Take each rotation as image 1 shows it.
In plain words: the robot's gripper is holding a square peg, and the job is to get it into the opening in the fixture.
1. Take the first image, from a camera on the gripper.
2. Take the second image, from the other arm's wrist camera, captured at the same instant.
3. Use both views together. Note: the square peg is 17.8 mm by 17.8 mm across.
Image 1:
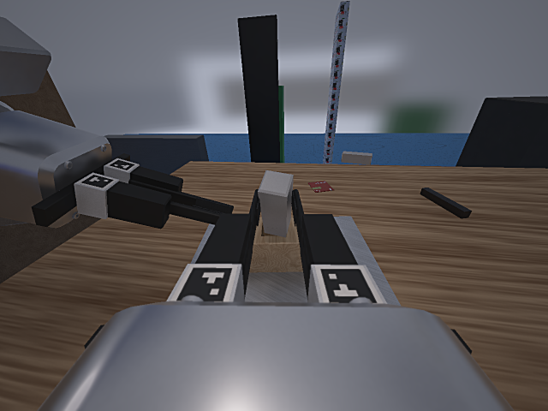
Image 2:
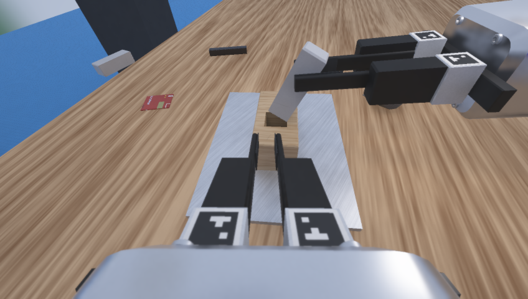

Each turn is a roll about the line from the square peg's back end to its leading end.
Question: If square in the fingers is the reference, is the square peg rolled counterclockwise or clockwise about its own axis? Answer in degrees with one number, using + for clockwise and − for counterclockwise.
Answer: 14
